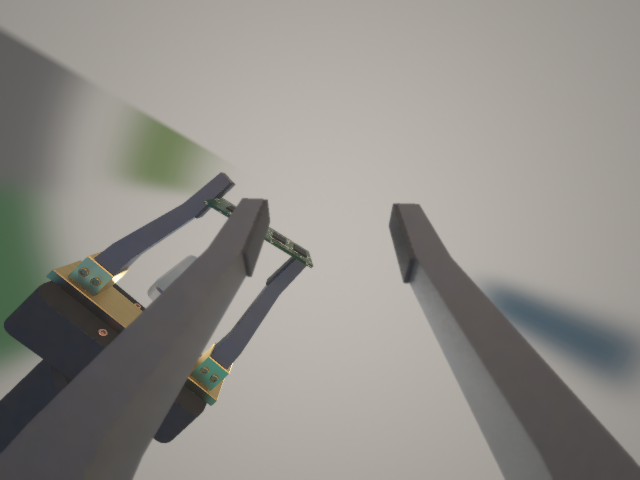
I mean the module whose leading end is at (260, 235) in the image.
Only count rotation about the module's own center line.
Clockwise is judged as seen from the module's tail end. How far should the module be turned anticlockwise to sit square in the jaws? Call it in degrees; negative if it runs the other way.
14
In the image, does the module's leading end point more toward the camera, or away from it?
toward
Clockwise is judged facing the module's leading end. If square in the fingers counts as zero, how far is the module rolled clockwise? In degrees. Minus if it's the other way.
-14
